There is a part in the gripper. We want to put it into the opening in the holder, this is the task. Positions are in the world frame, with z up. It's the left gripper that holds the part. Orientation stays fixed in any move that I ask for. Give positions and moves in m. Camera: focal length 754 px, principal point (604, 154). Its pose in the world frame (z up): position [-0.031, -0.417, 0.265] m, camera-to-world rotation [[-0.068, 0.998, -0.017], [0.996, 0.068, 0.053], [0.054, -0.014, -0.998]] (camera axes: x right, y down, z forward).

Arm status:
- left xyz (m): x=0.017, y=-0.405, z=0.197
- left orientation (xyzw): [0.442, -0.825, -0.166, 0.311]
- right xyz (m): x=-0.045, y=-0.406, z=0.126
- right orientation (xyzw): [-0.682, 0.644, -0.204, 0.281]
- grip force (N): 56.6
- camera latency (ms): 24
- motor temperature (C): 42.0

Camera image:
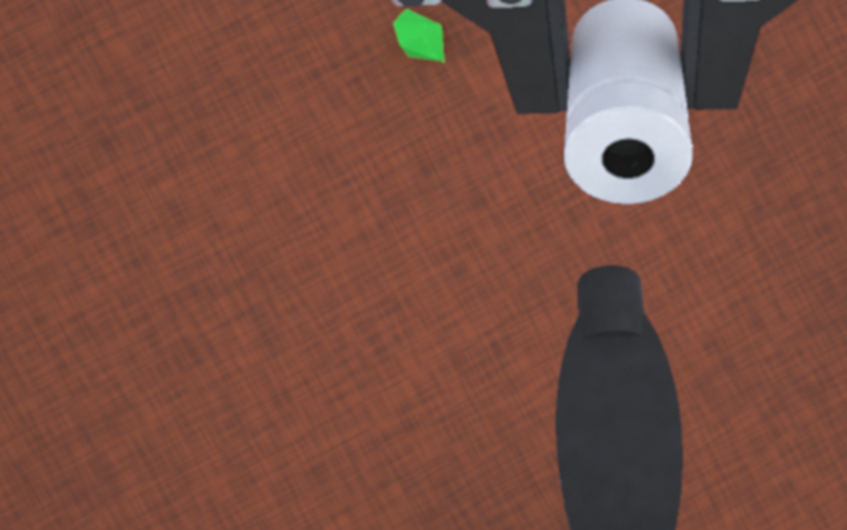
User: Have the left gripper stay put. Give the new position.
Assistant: x=0.017, y=-0.405, z=0.197
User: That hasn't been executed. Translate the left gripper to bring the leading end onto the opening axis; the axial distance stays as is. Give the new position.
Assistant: x=0.021, y=-0.401, z=0.194
